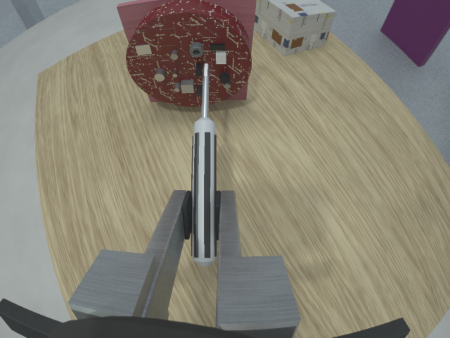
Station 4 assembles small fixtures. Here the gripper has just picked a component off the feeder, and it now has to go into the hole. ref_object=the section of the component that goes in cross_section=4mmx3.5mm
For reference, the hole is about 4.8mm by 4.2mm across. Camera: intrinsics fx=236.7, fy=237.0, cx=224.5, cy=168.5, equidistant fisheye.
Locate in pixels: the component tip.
(206, 64)
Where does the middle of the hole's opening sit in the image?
(196, 52)
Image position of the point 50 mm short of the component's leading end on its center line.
(204, 138)
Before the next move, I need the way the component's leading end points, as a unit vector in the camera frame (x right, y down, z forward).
[-0.01, -0.98, 0.21]
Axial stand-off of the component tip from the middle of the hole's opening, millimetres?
8.7 mm
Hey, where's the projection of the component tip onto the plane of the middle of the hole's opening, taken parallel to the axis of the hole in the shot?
(207, 56)
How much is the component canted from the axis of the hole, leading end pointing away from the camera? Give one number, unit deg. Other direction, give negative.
-12
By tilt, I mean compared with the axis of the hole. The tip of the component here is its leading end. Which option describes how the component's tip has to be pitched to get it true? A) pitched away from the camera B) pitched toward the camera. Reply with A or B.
A
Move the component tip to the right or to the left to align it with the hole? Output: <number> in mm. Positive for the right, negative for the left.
-7.2
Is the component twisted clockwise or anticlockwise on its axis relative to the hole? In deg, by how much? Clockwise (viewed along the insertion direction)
Hard to tell from this view: somewhere between 42° clockwise and 7° anticlockwise. I'd look again from closer, or from another side.
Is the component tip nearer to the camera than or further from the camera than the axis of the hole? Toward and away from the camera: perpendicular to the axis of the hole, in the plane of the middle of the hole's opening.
further
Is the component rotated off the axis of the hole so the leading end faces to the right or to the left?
left
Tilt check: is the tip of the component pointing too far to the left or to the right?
left
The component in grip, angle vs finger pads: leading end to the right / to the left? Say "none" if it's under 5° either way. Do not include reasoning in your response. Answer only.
none
